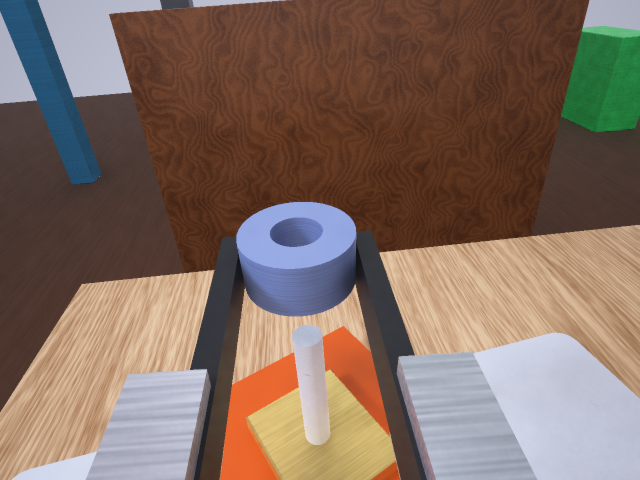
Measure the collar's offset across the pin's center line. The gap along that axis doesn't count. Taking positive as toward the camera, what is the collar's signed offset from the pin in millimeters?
+5 mm
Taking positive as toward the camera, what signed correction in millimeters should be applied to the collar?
-5 mm
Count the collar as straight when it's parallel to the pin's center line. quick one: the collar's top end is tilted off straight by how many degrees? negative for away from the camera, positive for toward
+3°
